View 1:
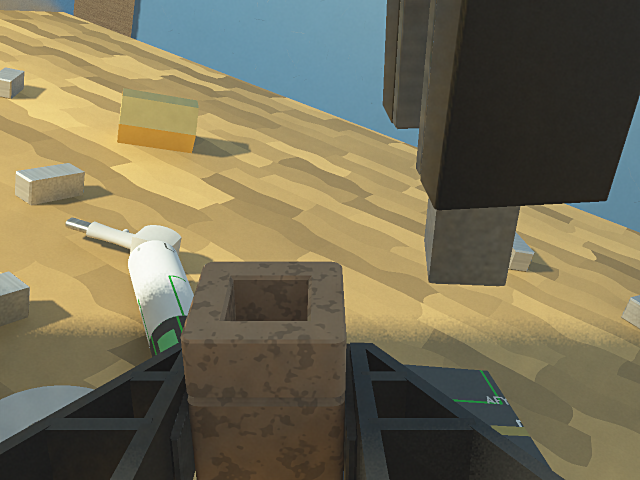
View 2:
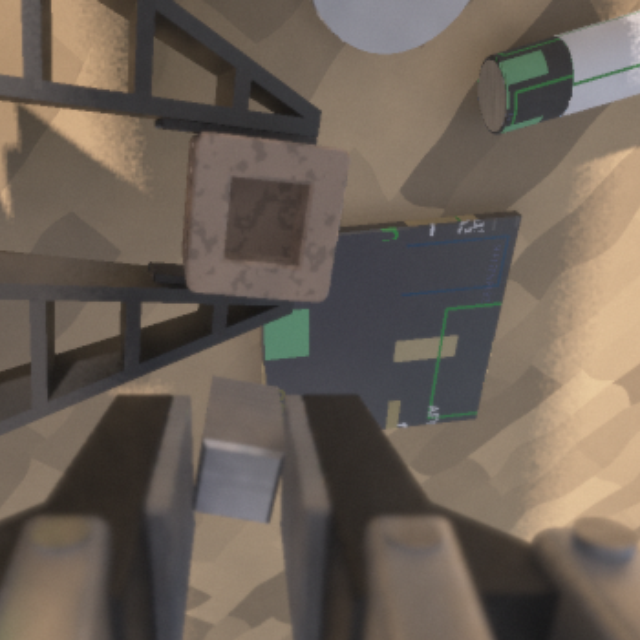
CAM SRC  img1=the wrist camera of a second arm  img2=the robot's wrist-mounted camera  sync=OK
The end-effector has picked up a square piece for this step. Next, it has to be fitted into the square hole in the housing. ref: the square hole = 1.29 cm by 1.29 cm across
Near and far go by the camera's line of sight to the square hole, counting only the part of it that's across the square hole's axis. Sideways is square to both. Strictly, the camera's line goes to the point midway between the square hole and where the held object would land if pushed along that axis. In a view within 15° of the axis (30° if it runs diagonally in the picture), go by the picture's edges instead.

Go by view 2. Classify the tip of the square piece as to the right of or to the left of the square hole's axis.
Left
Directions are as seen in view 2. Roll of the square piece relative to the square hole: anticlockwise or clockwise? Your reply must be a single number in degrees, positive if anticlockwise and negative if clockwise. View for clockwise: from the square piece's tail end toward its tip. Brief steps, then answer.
Across its tip, its midline runs from (211, 405) to (267, 415)
Matched to the square hole, that would run from (211, 407) to (267, 413)
So it's rolled about 4° clockwise
So: -4
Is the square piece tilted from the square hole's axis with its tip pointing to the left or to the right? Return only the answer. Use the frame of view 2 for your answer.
Right
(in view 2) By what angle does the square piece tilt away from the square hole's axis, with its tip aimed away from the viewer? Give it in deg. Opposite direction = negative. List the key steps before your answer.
Tip at (239, 410)
20 mm back along its center line: (237, 460)
If it were straight, that would be at (254, 462)
The difference has a component of 8.3 px toward the viewer
At about 6.09 px/mm, that's 8.3 / 6.09 = 1.4 mm
Its tail end leans asin(1.4 / 20) = 4° that way, so its tip points away from the viewer
So: 4
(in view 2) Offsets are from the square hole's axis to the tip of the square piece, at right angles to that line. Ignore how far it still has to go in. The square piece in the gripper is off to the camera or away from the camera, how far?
Away from the camera, 24.8 mm.
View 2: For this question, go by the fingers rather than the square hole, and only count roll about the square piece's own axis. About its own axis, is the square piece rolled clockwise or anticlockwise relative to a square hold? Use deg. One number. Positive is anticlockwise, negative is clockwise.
-10
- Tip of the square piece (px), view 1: (462, 265)
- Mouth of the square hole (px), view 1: (268, 296)
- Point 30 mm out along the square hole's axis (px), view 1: (261, 118)
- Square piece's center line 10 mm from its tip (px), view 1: (469, 211)
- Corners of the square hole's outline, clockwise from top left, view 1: (233, 277), (308, 277), (307, 318), (223, 318)
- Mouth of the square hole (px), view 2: (266, 223)
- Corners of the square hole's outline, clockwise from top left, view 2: (231, 176), (310, 185), (299, 266), (223, 259)
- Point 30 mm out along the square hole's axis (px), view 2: (302, 251)
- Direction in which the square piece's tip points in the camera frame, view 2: [0.02, -0.41, 0.91]
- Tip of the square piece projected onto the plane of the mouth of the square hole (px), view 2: (235, 396)
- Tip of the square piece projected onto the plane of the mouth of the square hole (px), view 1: (458, 302)
